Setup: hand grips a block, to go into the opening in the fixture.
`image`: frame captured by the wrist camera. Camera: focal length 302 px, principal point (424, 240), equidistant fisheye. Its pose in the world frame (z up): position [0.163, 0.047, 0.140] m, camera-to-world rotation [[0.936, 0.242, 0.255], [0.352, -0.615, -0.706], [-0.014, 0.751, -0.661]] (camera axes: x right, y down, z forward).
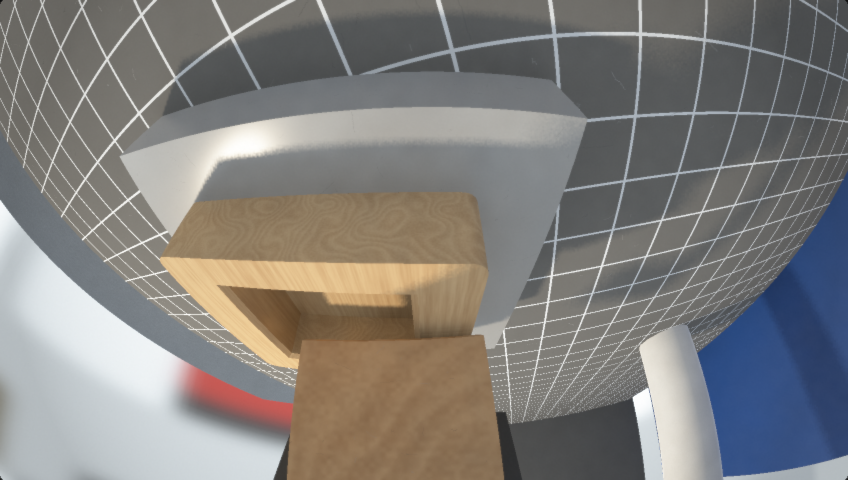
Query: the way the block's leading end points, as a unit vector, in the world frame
[-0.05, -0.05, -1.00]

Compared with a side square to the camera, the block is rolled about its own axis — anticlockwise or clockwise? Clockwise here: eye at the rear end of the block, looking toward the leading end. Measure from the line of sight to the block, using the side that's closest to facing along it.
anticlockwise

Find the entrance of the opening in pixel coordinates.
(332, 337)

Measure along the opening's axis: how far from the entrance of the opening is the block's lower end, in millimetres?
4.8 mm

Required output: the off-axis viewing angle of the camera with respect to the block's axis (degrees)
70.9 deg

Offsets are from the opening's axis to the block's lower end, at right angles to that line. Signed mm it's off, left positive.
-25.5 mm

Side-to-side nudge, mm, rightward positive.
-25.5 mm

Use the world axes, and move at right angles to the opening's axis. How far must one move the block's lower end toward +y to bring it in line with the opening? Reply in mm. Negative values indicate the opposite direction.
8.0

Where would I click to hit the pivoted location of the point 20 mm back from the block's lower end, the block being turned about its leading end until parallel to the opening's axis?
(396, 418)

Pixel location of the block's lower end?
(398, 368)

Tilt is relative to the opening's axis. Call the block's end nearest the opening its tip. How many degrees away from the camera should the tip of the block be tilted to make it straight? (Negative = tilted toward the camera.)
-2.7°

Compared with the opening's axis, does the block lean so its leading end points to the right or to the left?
left

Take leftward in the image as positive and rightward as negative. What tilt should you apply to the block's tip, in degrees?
-3.1°

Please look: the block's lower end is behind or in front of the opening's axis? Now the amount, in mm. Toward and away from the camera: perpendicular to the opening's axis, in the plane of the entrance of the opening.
behind, 12.2 mm

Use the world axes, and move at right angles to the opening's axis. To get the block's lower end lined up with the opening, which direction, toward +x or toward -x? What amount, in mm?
-x, 27.1 mm

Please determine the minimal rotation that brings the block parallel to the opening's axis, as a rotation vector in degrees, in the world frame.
[3, -3, 0]

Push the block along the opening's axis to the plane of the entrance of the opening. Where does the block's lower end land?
(399, 356)

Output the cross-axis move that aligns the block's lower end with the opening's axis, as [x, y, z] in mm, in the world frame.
[-27.1, 8.0, 0.0]

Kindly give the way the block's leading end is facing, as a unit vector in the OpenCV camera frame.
[-0.05, -0.73, 0.69]

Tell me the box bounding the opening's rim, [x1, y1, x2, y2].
[224, 288, 417, 366]

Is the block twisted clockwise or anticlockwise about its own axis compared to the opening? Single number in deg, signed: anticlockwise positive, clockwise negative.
0.0

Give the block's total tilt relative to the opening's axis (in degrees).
4.1 deg

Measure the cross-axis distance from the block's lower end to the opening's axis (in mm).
28.2 mm
